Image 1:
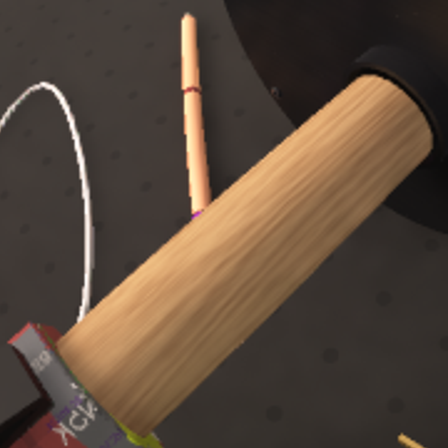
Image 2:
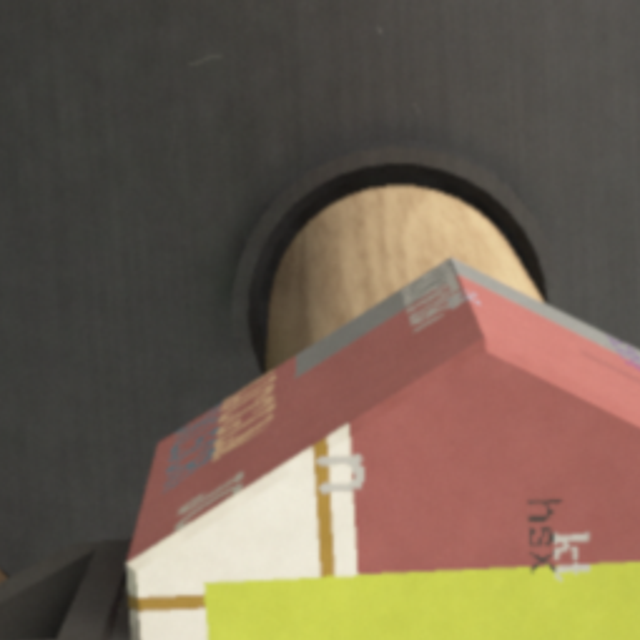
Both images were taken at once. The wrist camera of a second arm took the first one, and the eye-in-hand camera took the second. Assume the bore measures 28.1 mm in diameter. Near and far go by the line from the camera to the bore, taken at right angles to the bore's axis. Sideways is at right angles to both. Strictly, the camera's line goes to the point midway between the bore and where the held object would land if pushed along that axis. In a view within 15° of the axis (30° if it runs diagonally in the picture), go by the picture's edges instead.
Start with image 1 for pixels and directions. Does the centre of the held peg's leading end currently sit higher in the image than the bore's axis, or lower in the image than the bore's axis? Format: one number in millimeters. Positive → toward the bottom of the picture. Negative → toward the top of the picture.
+0.1
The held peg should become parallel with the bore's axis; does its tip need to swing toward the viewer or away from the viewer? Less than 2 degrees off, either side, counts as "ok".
ok
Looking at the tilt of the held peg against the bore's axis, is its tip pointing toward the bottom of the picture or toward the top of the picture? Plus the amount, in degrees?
0 degrees
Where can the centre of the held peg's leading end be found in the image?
(390, 118)
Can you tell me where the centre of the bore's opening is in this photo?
(390, 118)
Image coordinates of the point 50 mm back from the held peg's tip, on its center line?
(246, 253)
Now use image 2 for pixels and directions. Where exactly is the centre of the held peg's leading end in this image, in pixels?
(398, 314)
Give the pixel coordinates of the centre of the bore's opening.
(397, 311)
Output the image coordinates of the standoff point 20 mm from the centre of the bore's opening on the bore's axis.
(406, 349)
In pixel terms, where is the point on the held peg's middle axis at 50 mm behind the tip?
(426, 427)
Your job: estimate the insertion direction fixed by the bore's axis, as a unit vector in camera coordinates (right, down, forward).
[0.06, -0.13, 0.99]
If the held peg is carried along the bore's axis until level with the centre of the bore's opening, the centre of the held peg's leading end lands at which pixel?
(398, 314)
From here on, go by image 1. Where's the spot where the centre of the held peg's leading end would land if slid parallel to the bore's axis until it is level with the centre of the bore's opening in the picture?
(391, 118)
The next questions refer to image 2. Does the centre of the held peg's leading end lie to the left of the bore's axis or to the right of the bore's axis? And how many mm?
Right, 0.1 mm
